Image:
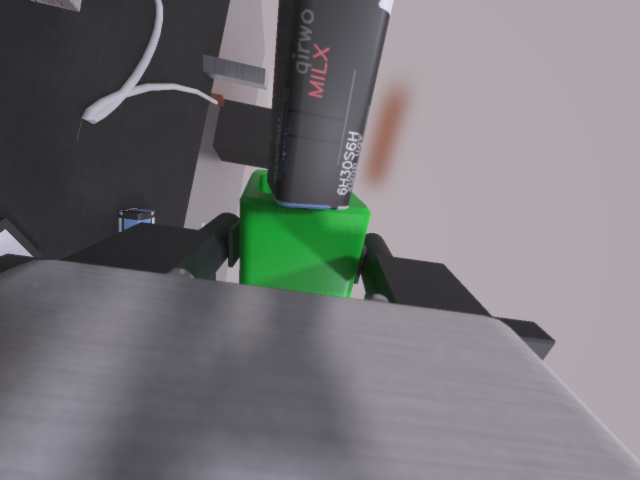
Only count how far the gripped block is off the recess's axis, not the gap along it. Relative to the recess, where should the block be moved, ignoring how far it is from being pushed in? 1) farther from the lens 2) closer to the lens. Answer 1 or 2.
1
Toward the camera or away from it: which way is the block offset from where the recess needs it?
Toward
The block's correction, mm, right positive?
-4.7 mm
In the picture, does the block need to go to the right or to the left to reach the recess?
It needs to go to the left.
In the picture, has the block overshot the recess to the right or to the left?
It has overshot to the right.
